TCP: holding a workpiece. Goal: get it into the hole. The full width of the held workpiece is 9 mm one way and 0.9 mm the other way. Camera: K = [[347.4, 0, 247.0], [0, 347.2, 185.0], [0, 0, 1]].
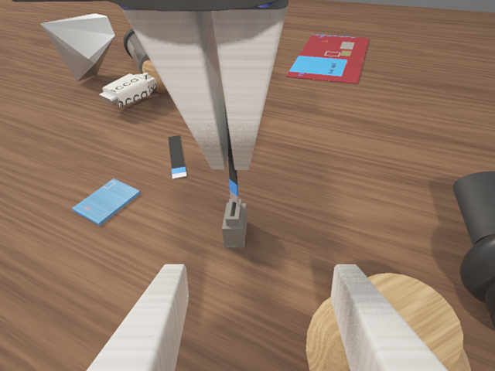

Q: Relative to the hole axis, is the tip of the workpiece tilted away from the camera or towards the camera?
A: towards
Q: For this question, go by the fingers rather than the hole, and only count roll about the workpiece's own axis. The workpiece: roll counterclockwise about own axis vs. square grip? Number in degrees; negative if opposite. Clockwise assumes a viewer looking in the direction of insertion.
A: 31
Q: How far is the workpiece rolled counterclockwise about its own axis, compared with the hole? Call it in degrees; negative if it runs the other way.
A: 31
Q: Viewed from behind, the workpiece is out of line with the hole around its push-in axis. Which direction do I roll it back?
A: Clockwise
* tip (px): (234, 200)
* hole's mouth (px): (233, 208)
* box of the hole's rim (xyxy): [230, 201, 236, 215]
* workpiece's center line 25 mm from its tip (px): (231, 152)
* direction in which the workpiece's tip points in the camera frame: [0.04, 0.93, 0.37]
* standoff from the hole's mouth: 4.1 mm
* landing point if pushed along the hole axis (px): (235, 206)
